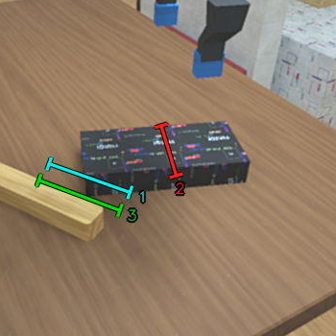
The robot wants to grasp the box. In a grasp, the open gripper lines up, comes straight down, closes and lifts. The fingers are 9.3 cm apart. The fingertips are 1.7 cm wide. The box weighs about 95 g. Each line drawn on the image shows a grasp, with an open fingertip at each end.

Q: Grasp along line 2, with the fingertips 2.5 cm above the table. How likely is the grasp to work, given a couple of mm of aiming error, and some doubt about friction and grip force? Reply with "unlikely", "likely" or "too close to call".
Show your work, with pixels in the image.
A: Open fingertips: (161, 125) and (176, 175)
Way in: clear.
The fingers overlap it by 0.4 cm from their tips.
Width at the pads: 7.9 cm
Once gripped, the pads press on it head-on.
Weight: about 95 g
Center of mass: (161, 156), 0.8 cm horizontally from the middle of where it's gripped
The pads can hold that.
Answer: likely
